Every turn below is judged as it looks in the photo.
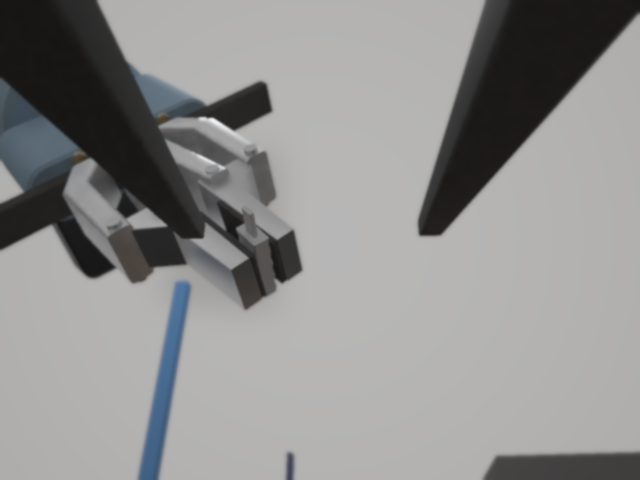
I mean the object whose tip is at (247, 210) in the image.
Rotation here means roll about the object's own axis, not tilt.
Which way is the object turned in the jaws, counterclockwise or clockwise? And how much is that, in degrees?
Clockwise, 3°
